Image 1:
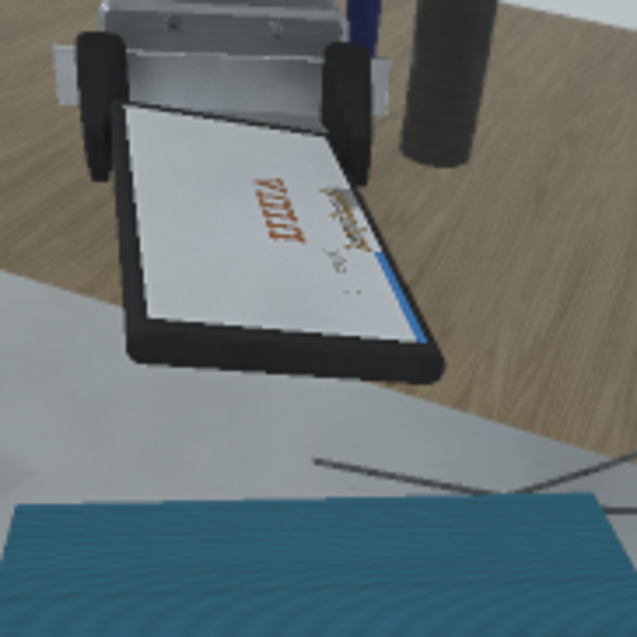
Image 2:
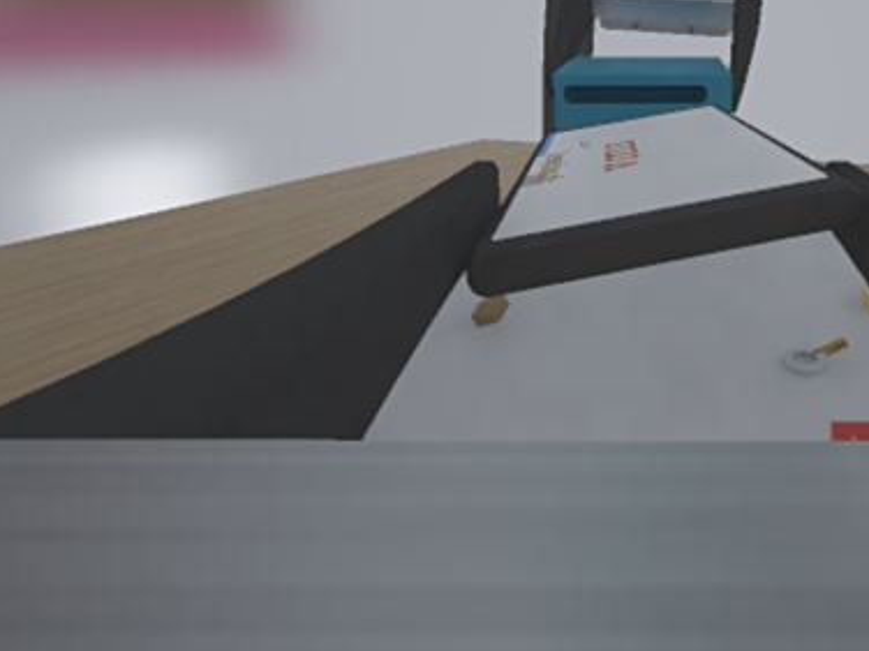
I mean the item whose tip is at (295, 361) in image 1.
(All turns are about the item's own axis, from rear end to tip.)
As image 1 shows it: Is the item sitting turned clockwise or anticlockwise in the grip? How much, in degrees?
clockwise, 9°

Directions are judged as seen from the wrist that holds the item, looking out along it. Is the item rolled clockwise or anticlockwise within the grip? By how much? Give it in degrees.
anticlockwise, 9°

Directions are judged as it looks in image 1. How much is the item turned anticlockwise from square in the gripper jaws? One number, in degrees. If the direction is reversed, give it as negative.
-9

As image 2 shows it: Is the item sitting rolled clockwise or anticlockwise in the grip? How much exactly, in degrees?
anticlockwise, 9°
